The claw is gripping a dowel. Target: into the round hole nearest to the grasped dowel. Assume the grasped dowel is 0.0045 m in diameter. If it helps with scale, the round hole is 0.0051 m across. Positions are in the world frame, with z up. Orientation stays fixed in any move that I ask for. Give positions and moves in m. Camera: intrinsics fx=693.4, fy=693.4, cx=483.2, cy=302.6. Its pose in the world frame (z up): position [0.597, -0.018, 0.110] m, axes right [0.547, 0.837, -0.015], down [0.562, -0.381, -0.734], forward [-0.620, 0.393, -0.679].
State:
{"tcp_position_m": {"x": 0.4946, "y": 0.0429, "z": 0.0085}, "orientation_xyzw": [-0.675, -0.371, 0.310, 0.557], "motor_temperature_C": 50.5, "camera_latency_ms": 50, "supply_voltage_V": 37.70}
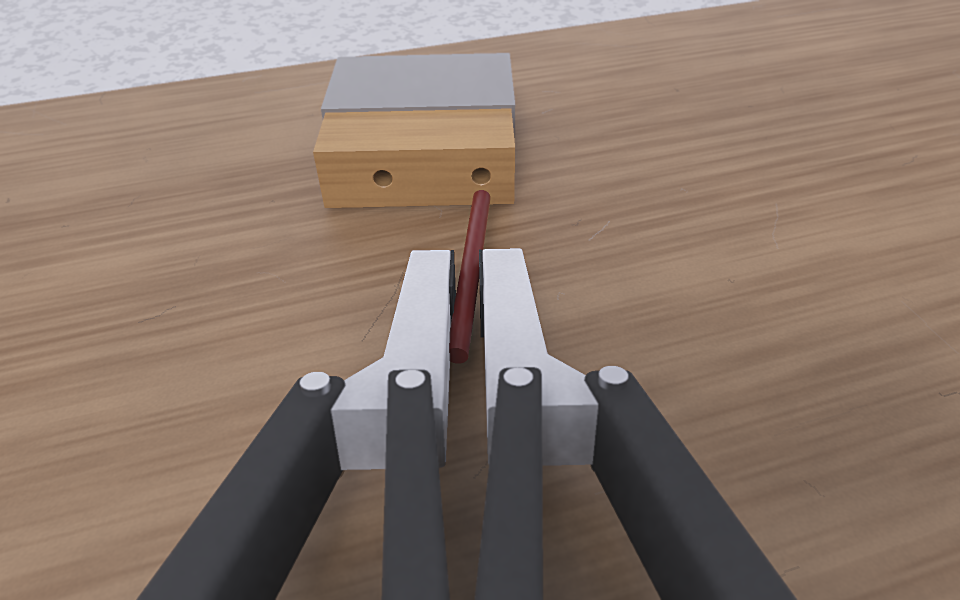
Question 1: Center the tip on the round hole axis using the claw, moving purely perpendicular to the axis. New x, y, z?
{"x": 0.4946, "y": 0.0429, "z": 0.0086}
